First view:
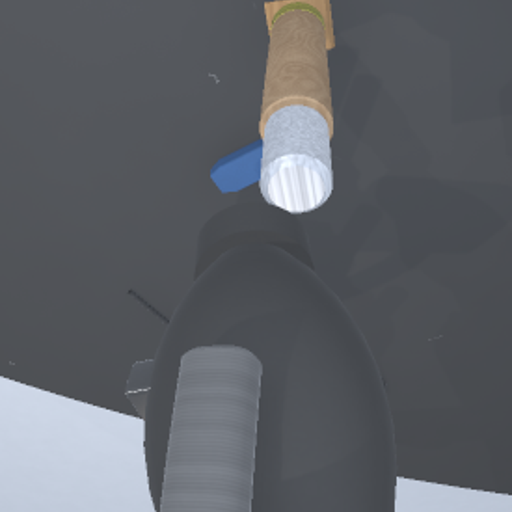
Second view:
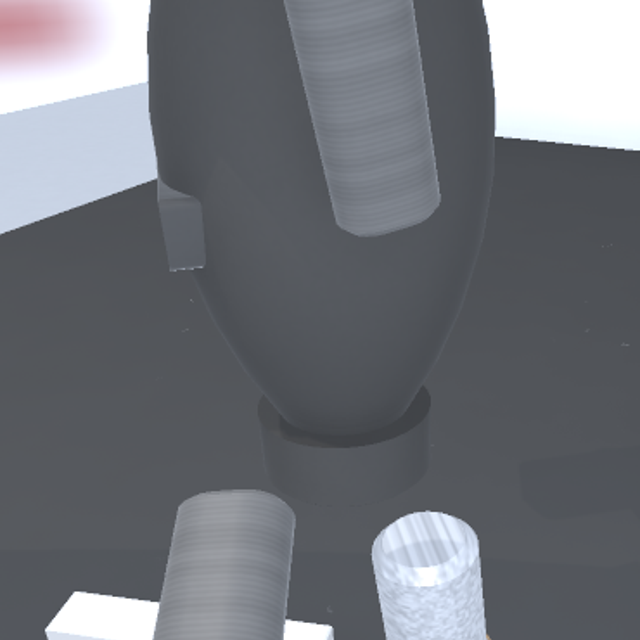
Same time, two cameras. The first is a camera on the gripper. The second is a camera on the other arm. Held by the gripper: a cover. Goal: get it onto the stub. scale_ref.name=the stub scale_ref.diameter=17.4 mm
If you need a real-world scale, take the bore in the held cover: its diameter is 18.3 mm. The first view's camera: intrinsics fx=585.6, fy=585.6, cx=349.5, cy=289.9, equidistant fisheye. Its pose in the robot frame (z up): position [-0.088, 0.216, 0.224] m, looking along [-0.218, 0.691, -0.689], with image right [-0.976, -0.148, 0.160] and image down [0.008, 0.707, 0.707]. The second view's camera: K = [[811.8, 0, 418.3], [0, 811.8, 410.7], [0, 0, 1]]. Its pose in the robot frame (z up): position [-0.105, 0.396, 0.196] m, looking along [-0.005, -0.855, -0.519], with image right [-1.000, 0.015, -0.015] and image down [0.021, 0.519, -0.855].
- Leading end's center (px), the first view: (252, 247)
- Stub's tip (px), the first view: (296, 189)
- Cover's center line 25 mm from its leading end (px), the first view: (259, 334)
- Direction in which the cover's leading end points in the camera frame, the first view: [-0.17, -0.69, 0.71]
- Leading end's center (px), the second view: (348, 458)
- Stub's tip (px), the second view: (423, 538)
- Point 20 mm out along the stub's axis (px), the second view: (409, 436)
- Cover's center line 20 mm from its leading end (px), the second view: (340, 333)
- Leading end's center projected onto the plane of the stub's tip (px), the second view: (366, 554)
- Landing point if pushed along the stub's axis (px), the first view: (256, 195)

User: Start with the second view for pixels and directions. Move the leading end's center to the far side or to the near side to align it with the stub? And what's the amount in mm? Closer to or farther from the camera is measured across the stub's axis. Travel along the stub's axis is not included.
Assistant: 1.4 mm to the far side

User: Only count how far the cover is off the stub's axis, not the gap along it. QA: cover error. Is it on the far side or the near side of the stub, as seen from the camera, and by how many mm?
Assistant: Near side, 1.4 mm

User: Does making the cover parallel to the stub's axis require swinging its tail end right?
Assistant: No

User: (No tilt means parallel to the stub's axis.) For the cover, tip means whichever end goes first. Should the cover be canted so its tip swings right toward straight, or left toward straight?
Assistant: Right

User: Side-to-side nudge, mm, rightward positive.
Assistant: 9.4 mm

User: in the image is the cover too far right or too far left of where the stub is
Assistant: too far left

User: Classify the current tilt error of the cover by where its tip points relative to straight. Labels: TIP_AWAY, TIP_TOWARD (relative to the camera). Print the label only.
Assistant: TIP_TOWARD

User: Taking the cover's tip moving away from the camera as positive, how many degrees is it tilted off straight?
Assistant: -2°

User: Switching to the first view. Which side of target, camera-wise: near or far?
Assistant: Far.

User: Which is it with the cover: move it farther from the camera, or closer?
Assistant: Move it closer to the camera, 2.1 mm.

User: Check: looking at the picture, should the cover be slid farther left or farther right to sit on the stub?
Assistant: Farther right

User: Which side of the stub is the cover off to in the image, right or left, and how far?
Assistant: Left, 9.3 mm

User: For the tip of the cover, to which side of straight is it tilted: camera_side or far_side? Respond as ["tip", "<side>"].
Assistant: ["tip", "far_side"]

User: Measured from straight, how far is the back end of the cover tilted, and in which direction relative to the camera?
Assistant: 3°, toward the camera
